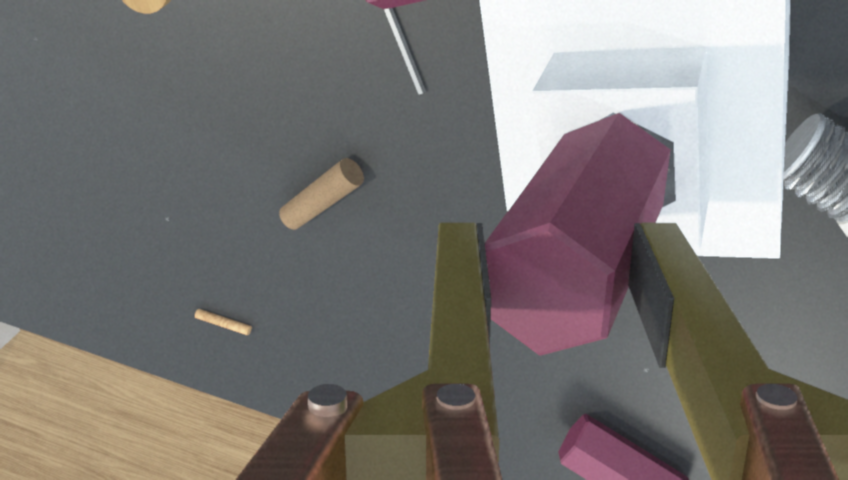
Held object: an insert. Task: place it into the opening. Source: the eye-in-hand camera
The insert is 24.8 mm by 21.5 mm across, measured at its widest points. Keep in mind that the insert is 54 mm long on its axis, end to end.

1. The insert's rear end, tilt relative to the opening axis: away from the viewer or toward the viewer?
Toward

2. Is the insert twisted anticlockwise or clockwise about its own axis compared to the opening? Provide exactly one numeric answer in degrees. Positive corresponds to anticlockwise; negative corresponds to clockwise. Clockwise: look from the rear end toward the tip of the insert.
-8

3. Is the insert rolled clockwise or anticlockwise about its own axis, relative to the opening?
Clockwise

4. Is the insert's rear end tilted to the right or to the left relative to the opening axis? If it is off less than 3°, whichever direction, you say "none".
Left

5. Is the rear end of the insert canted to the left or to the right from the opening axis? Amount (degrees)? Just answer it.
Left, 4°

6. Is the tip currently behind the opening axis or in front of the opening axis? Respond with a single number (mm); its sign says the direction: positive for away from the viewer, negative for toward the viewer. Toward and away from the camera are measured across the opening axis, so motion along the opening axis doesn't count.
-1

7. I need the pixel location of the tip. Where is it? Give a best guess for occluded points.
[614, 168]

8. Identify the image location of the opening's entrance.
[617, 171]

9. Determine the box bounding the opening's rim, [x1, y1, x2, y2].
[559, 115, 675, 224]

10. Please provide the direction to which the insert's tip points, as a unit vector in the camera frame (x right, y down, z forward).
[0.37, -0.43, 0.82]

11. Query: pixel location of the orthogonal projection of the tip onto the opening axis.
[616, 174]
